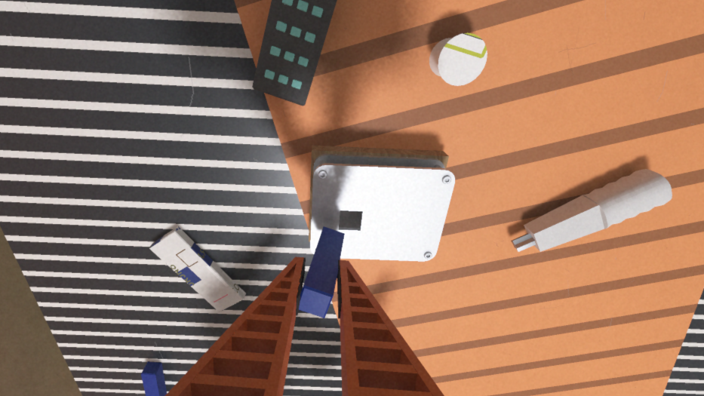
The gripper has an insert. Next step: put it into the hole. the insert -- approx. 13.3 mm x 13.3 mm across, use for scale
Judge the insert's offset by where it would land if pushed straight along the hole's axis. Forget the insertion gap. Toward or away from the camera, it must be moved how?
Toward the camera
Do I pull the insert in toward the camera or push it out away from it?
Pull it in toward the camera, 5.1 mm.
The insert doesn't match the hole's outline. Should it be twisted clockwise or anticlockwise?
anticlockwise
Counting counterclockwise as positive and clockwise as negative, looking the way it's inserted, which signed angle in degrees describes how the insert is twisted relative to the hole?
-13°
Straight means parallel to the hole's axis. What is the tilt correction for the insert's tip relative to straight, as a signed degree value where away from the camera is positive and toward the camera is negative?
-7°
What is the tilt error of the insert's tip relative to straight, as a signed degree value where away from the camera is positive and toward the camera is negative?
+7°
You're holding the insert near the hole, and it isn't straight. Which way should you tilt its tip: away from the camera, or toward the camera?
toward
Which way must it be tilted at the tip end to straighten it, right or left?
left
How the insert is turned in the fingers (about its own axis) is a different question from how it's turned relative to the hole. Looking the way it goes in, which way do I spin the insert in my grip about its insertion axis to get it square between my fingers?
Counterclockwise
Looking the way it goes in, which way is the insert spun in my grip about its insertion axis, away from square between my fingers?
Clockwise
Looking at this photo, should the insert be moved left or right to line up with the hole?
It should be moved right.
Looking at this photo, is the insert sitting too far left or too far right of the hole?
It's sitting too far left.
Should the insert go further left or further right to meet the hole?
right
